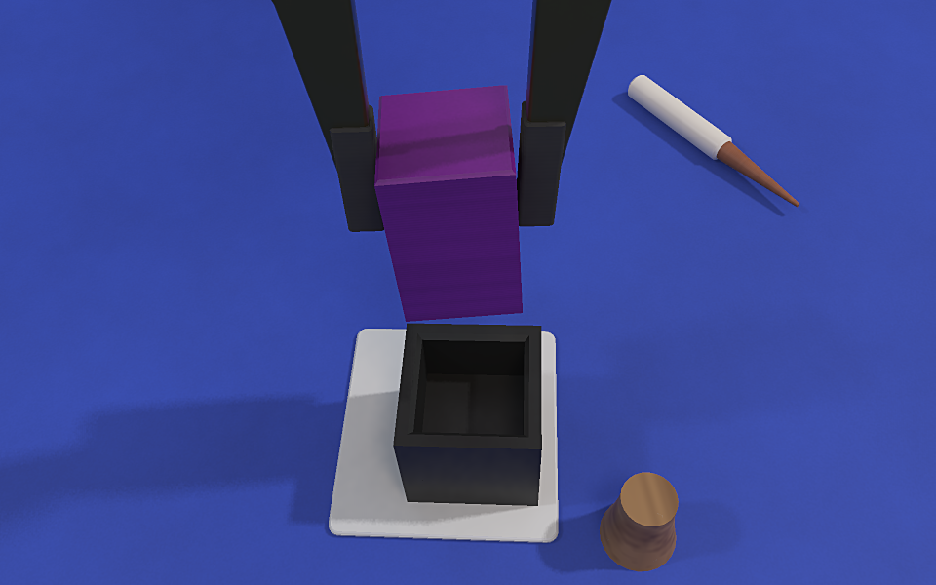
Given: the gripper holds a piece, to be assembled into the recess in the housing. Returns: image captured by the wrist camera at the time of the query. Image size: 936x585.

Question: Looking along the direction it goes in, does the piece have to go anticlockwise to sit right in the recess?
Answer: No

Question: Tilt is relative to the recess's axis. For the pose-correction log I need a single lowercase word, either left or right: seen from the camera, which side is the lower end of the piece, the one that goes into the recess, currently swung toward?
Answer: right

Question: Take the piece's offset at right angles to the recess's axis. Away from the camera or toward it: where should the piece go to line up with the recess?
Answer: Toward it

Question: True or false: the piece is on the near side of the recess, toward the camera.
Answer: False

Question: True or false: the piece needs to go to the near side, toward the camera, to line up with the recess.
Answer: True

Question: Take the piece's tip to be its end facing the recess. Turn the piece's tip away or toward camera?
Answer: away

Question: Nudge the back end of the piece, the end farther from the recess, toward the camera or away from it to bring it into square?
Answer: Toward the camera
